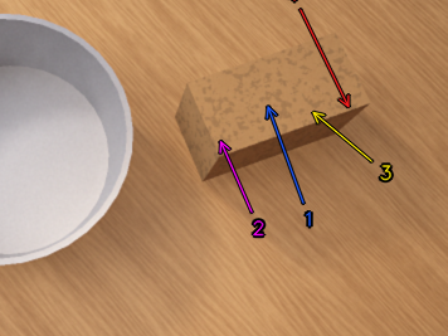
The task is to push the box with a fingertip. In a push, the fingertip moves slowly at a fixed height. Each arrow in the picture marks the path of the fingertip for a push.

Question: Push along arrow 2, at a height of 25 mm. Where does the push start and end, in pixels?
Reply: From (251, 212) to (220, 141)

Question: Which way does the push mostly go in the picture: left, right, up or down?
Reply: up

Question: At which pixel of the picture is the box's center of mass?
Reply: (265, 110)

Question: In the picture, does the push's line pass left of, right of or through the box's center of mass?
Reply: Left of it

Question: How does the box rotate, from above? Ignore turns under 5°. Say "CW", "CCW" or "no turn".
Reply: CW
